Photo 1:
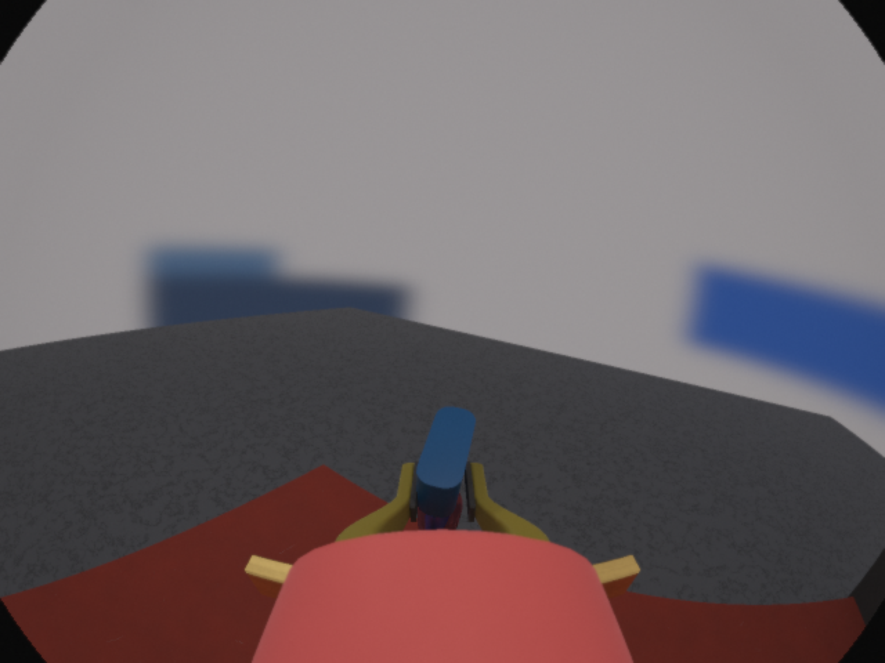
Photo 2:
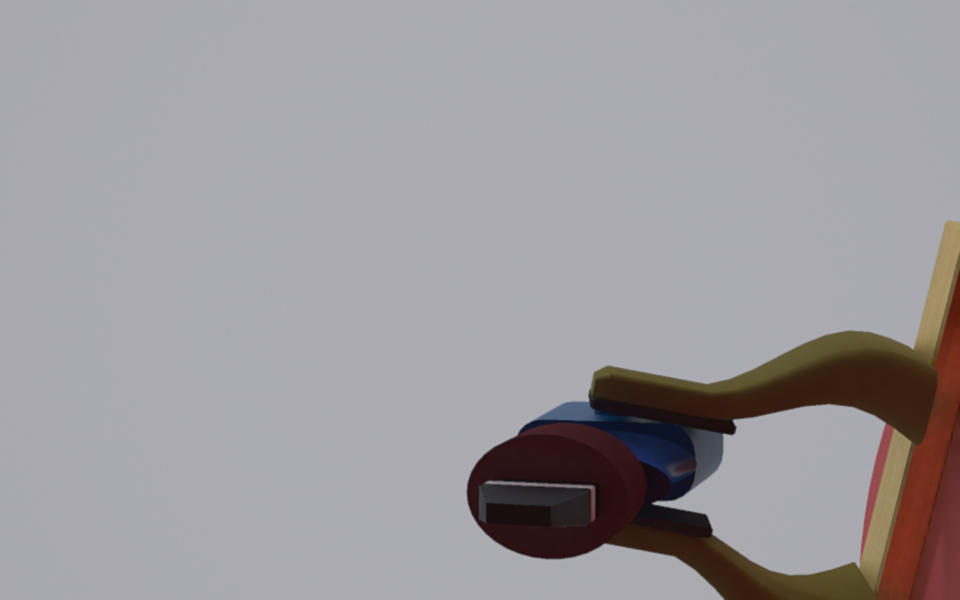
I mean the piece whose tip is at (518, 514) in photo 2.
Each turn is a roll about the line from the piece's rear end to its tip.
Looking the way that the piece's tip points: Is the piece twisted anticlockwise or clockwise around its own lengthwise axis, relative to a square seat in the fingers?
clockwise

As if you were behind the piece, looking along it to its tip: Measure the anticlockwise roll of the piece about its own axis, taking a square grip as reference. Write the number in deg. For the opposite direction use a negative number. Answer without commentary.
-13.3

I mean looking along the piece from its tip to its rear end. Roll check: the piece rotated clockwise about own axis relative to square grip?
no

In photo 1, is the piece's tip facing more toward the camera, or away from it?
away

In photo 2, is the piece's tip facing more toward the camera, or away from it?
toward
